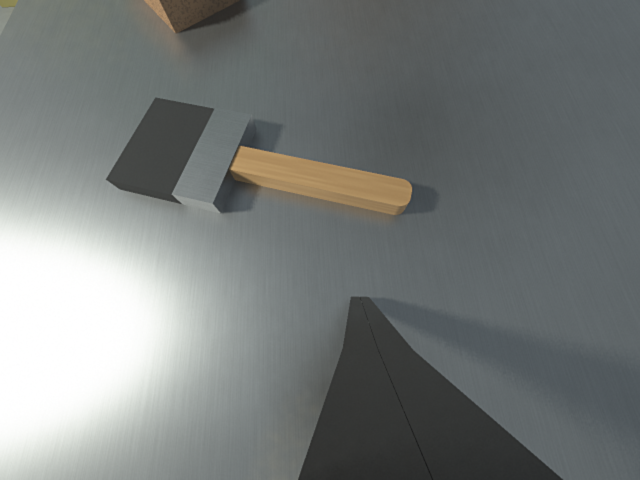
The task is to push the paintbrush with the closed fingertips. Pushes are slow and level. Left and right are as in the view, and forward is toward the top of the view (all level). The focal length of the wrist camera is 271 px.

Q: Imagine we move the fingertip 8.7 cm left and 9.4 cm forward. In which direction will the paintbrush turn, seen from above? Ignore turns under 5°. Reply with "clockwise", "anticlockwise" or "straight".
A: straight

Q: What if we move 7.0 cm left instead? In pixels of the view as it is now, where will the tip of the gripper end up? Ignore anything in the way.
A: [228, 300]
